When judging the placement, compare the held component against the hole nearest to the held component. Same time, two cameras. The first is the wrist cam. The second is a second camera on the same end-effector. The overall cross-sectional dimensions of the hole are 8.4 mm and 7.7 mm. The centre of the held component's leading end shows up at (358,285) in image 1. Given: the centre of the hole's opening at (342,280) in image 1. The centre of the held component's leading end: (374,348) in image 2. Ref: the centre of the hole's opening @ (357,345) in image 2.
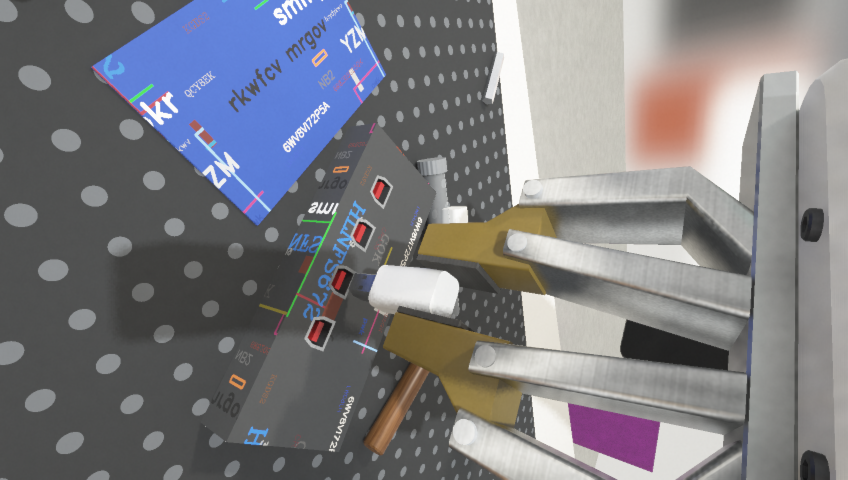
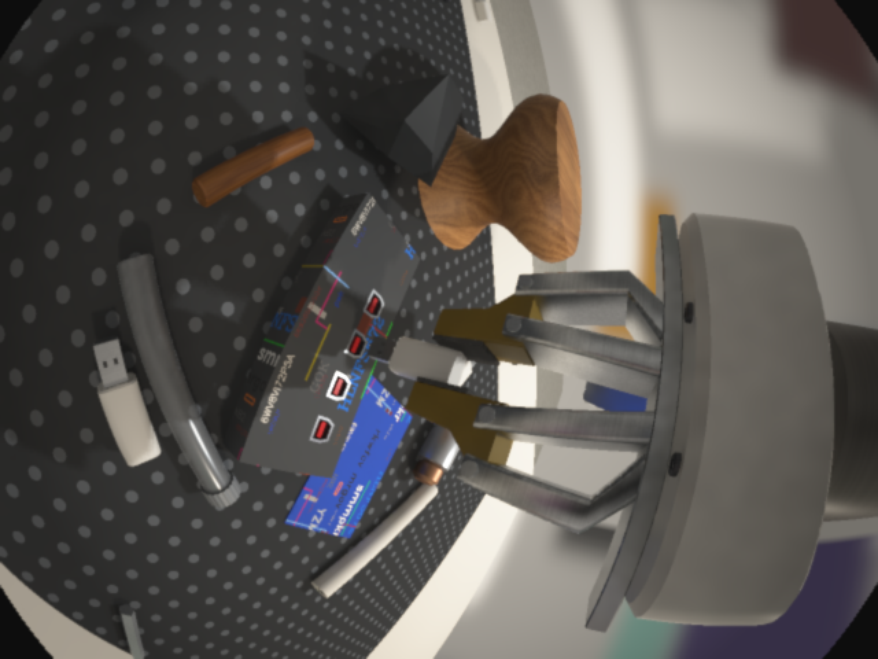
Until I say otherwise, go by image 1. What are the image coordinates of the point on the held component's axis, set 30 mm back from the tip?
(428,294)
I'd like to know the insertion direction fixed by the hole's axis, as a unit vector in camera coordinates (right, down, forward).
[-0.80, -0.08, 0.59]
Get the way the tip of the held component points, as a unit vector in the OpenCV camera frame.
[-0.76, -0.01, 0.65]
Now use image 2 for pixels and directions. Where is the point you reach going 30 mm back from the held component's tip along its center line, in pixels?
(442,367)
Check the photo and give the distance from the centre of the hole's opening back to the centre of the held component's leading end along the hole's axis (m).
0.0091 m
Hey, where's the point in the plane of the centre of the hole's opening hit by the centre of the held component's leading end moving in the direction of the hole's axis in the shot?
(358,344)
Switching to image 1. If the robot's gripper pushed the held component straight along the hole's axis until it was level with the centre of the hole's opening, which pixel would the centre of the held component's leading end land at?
(340,281)
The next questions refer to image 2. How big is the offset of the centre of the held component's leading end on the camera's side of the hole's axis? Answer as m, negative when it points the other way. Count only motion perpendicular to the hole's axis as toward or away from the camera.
-0.0007
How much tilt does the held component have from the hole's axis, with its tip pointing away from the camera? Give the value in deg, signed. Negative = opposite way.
-5
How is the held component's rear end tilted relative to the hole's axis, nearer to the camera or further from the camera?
Further
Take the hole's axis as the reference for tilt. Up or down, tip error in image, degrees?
Up 3°
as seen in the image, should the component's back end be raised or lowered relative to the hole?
it should be raised.
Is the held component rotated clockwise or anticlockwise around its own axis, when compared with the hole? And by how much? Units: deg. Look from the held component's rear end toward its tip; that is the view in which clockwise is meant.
0°
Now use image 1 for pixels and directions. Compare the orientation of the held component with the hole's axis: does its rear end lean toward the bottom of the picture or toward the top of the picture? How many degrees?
Up, 3°
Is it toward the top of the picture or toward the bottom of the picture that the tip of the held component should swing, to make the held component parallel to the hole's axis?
Up
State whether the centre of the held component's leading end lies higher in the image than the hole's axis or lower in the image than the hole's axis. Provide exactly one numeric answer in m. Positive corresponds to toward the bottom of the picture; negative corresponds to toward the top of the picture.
0.0004
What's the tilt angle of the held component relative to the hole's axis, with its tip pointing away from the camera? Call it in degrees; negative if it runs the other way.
5
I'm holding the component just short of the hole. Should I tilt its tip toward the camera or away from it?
Toward the camera.
